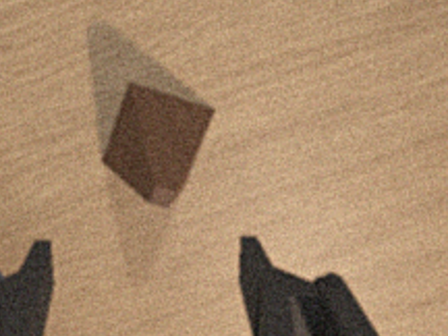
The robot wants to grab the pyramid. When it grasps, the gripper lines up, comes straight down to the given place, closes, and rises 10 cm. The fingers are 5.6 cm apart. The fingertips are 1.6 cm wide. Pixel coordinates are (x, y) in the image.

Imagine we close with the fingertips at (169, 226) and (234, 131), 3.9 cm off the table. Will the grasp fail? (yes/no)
yes
